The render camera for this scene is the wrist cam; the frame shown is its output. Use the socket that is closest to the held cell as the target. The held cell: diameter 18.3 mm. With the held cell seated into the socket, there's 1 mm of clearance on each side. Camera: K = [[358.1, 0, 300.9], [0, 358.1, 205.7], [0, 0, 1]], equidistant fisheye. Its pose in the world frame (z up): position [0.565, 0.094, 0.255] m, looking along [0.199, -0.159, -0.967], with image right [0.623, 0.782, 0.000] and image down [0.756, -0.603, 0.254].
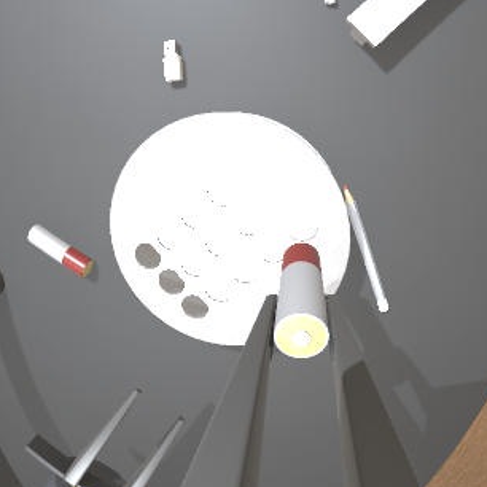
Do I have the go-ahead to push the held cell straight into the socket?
Yes. It's lined up and straight, so guide it straight in.
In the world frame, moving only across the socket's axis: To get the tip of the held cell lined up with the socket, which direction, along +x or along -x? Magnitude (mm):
0 mm
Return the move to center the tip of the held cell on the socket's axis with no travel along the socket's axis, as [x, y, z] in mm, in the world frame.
[0.4, 0.6, 0.0]
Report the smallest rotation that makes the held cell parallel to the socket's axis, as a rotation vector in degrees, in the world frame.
[0, 0, 0]
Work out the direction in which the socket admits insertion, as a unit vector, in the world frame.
[0.00, 0.00, -1.00]
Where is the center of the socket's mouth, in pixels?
[302, 226]
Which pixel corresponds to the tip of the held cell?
[301, 259]
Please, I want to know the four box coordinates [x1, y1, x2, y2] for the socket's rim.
[286, 211, 318, 241]
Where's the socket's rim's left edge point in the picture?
[286, 226]
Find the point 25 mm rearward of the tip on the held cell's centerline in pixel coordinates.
[301, 282]
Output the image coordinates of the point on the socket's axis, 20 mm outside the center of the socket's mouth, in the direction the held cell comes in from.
[302, 237]
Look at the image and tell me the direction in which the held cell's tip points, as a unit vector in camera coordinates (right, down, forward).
[0.00, -0.26, 0.97]
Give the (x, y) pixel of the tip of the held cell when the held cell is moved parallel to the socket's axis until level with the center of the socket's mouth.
[301, 226]
